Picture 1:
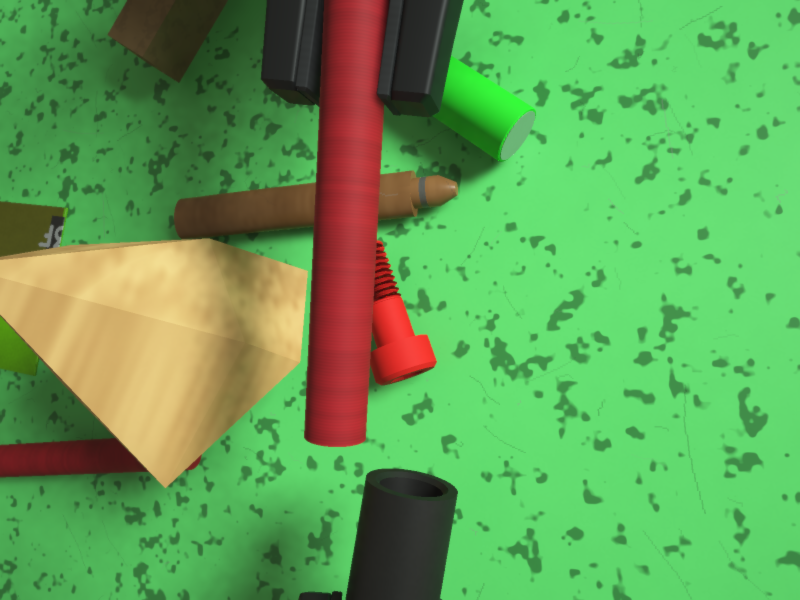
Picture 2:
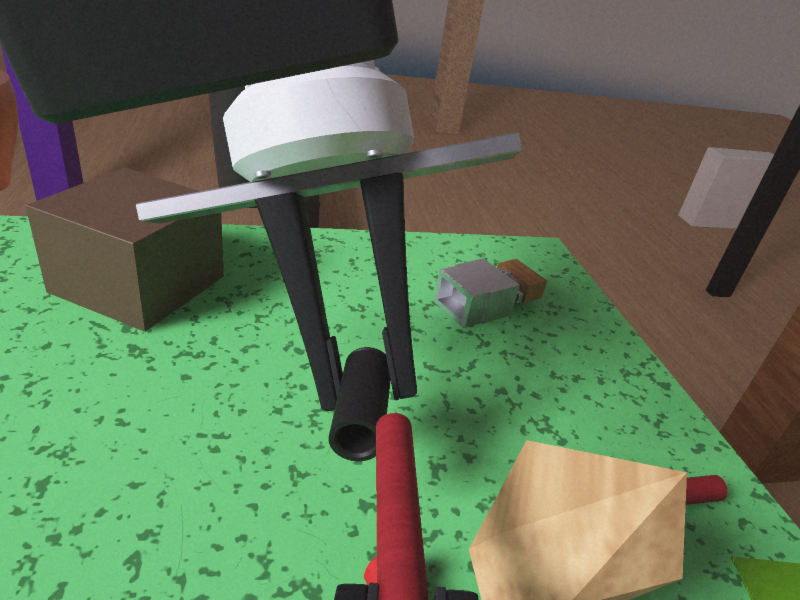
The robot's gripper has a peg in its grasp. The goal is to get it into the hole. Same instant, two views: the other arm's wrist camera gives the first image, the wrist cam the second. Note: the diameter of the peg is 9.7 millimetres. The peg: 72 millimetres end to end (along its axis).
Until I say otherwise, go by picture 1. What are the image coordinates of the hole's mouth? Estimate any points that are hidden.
(411, 483)
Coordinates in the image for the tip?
(335, 437)
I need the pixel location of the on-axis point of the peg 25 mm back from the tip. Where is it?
(343, 279)
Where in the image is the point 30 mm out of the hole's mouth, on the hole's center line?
(440, 316)
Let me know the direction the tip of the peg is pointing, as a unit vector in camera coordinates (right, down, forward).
[-0.06, 1.00, 0.08]
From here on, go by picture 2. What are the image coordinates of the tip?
(393, 427)
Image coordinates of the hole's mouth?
(356, 441)
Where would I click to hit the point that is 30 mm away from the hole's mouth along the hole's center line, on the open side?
(342, 524)
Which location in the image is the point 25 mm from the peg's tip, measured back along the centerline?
(397, 493)
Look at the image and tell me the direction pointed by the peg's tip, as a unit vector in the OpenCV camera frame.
[-0.05, -0.42, 0.90]
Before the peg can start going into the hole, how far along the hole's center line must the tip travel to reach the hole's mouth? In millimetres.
8.6 mm
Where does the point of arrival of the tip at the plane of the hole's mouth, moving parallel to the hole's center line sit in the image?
(395, 407)
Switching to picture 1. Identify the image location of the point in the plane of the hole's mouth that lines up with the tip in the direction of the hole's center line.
(326, 490)
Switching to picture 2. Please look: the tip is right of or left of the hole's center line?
right
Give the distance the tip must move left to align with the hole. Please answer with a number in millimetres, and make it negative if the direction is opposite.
10.1
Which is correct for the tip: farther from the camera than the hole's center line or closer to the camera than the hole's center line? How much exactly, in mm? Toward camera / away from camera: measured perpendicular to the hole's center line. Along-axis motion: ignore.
14.6 mm closer
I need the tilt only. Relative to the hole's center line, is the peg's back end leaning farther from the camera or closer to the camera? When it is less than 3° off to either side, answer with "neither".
closer
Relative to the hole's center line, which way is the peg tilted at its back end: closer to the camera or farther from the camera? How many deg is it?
5.7° closer
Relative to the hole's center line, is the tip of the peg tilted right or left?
left
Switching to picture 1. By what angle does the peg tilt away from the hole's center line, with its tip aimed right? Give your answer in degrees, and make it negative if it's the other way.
6.1
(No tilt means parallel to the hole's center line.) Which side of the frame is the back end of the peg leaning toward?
Left
